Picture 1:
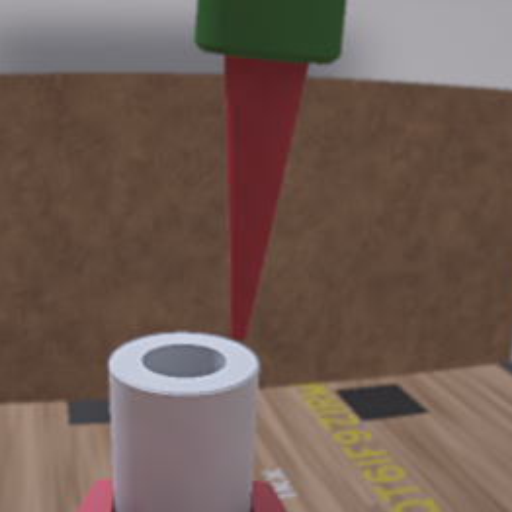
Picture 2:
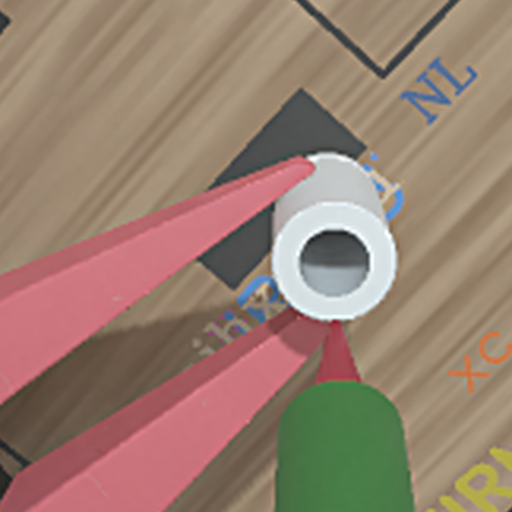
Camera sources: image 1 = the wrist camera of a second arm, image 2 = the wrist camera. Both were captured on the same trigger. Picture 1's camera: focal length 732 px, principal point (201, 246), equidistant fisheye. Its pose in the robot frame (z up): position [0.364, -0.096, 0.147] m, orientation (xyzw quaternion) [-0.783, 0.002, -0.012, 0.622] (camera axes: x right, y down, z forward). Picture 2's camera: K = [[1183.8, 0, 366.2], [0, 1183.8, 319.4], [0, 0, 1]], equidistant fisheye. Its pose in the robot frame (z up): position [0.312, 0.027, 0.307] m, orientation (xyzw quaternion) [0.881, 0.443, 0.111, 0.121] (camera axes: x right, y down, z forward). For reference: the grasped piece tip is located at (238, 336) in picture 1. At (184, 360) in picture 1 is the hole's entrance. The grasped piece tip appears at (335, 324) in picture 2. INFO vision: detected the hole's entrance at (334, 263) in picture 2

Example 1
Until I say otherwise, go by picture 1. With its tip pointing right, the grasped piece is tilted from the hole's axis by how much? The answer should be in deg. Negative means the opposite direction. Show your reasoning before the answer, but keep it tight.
Tip at (238, 336)
30 mm back along its center line: (260, 118)
If it were straight, that would be at (245, 116)
The difference has a component of 14.5 px right
At about 7.9 px/mm, that's 14.5 / 7.9 = 1.8 mm
Its tail end leans asin(1.8 / 30) = 3° that way, so its tip points left
Answer: -3

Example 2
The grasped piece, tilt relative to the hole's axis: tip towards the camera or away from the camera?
away

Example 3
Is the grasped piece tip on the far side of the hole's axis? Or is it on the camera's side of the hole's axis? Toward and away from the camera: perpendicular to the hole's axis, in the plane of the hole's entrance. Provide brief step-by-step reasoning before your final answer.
Picture 1: tip at (238, 336), hole at (184, 360)
Picture 2: tip at (335, 324), hole at (334, 263)
Let g be the gap along the axis, d the offset away from picture 1's camera, and s the offset to the right in picture 1
s ≈ 7.6 mm
In picture 1 it looks 3.3 mm out along the axis: 0.92 g + 0.4 d - 0.02 s = 3.3
In picture 2 it looks -1.3 mm across the axis (right is positive): 0.89 d + 0.45 s = -1.3
Solving: g = 6.1 mm, d = -5.3 mm
Answer: camera's side

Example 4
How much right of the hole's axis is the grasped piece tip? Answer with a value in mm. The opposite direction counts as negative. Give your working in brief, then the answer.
Tip at (238, 336), hole at (184, 360)
Gap along the axis ≈ 6.1 mm
Pushed straight in, it lands at (236, 376)
Its miss has a component of 53.0 px right
Scale that way ≈ 6.96 px/mm
Offset = 53.0 / 6.96 = 7.6 mm
Answer: 7.6

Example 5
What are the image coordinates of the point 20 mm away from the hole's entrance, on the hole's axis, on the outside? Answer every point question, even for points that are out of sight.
(185, 227)

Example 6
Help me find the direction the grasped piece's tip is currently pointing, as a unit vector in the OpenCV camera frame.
[-0.08, 0.95, 0.32]

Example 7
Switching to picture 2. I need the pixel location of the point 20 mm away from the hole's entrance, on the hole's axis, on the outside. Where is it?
(339, 298)

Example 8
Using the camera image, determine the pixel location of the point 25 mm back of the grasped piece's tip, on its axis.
(338, 391)

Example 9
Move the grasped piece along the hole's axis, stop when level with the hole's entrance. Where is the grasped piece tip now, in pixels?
(333, 312)

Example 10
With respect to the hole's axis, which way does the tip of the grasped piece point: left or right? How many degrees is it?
2° right

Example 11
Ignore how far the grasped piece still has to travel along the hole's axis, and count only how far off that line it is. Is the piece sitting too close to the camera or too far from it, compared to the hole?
Too far

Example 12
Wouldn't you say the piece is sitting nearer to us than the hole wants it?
No
